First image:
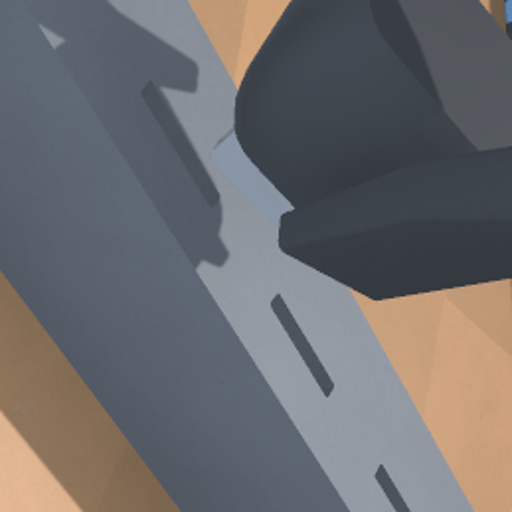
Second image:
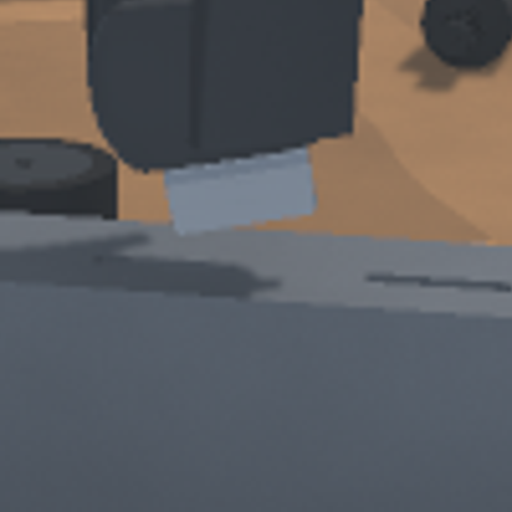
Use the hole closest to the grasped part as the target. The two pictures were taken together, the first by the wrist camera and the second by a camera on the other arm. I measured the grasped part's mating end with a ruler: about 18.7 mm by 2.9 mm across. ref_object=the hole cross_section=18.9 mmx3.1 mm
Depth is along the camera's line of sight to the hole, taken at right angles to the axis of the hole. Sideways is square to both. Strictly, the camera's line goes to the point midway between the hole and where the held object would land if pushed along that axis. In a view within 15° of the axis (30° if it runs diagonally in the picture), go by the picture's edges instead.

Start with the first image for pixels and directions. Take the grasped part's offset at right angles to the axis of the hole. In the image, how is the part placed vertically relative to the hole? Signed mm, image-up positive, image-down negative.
-11 mm
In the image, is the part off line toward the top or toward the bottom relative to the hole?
Toward the bottom
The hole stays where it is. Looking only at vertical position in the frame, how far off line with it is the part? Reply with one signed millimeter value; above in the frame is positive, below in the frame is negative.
-11 mm
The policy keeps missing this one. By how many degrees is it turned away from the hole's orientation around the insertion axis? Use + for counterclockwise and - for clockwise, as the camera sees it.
3°
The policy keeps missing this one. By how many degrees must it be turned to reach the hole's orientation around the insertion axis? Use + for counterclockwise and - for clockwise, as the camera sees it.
-3°
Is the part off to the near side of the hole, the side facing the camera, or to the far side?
far
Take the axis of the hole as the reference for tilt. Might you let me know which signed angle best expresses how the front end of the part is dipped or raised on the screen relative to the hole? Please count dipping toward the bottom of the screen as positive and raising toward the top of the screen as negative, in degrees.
+13°
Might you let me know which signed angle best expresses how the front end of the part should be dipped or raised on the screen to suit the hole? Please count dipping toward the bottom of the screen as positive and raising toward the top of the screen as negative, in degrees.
-13°
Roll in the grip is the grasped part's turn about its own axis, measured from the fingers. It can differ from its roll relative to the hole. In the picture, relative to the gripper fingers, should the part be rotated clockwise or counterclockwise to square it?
It should be rotated counterclockwise.
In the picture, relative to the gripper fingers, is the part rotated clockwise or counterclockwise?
It's rotated clockwise.
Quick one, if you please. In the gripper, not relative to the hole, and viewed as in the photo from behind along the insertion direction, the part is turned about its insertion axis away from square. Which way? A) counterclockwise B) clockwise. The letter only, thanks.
B
